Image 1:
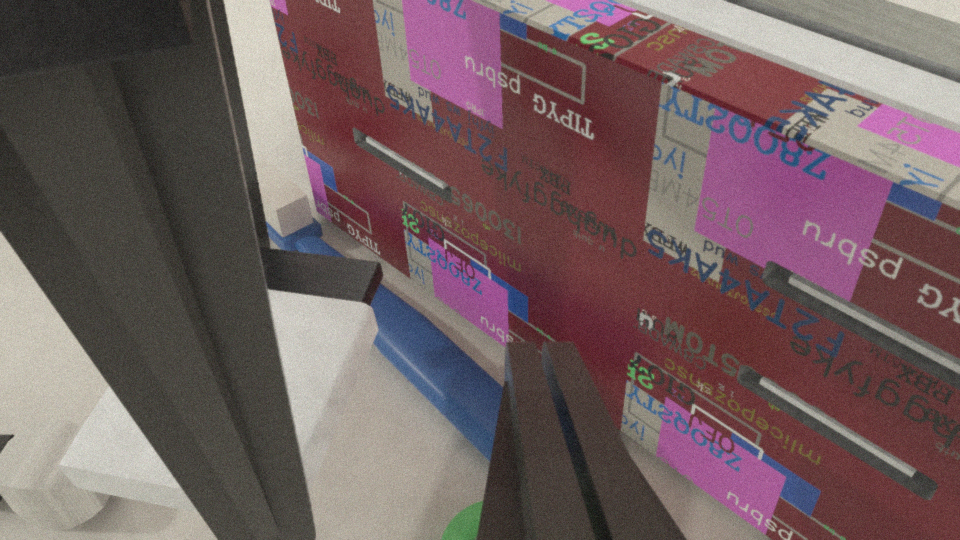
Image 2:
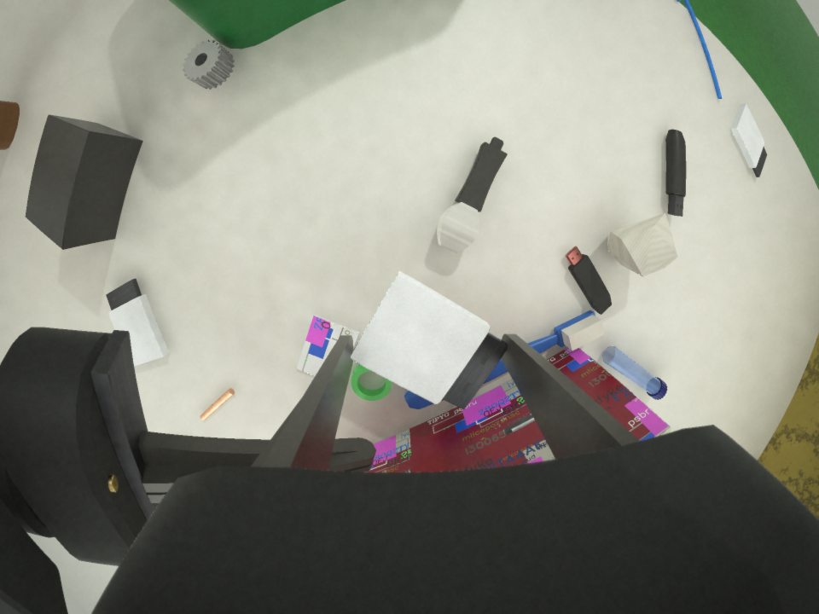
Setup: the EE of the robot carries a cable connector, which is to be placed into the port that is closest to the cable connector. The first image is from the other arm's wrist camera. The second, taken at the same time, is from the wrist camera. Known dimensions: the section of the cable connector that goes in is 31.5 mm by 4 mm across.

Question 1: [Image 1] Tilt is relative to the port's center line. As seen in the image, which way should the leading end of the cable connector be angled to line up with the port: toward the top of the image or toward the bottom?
bottom

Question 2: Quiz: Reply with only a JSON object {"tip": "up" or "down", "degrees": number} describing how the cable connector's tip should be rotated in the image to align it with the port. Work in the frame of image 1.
{"tip": "down", "degrees": 23}

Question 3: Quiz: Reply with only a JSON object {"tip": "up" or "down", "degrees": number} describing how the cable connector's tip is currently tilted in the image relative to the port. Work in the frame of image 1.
{"tip": "up", "degrees": 23}

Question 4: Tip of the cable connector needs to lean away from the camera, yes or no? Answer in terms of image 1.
No

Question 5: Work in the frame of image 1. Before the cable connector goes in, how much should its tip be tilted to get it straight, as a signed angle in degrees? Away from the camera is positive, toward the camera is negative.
-21°

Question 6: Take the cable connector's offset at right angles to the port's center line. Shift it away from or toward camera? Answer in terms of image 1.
Away

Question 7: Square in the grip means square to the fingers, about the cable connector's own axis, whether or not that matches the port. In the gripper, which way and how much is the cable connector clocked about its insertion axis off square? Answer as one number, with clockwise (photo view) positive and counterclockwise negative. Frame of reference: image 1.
3°

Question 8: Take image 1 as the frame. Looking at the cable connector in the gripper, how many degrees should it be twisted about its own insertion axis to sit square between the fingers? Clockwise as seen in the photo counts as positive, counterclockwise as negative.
-3°

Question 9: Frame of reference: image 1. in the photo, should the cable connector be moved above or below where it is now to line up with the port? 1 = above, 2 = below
1
